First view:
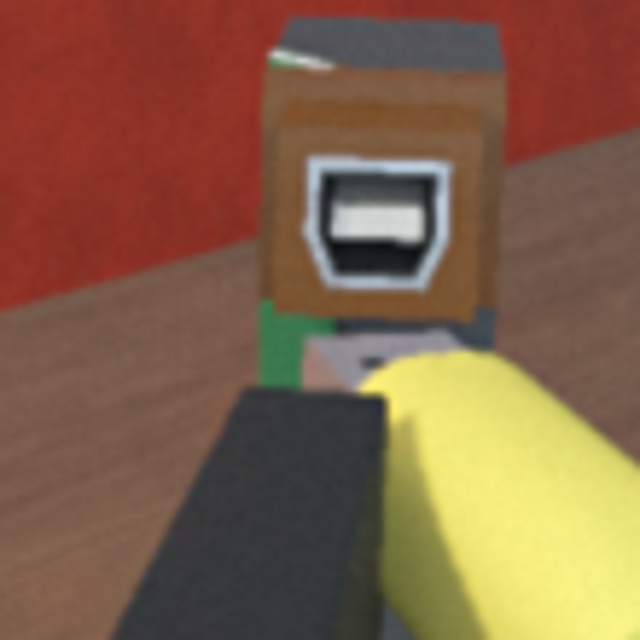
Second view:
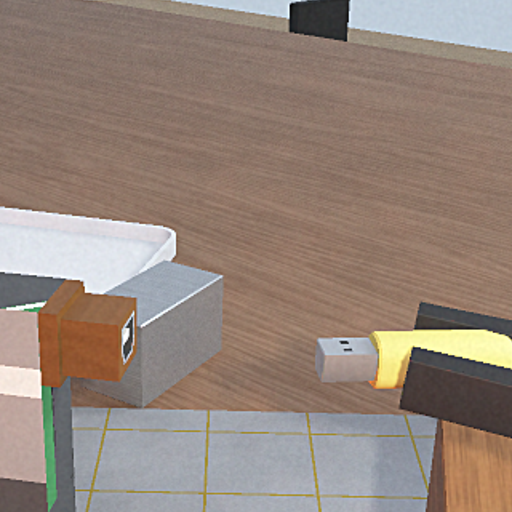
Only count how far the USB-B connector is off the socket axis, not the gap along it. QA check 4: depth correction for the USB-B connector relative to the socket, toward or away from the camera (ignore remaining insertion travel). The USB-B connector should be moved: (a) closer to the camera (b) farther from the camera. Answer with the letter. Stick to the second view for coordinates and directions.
a
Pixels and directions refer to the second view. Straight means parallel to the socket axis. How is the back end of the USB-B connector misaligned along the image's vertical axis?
Tilted up
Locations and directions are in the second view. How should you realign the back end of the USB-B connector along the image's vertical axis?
Tilt it down
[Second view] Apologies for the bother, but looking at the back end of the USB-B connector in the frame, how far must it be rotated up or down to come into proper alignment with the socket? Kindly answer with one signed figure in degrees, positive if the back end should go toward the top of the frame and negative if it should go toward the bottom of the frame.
-7.4°
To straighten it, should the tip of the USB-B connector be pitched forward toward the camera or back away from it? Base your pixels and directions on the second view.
The tip should be pitched back away from the camera.
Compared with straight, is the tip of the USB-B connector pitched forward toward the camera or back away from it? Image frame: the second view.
The tip is pitched forward toward the camera.
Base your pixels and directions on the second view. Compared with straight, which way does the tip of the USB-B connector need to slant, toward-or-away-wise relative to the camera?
Away from the camera
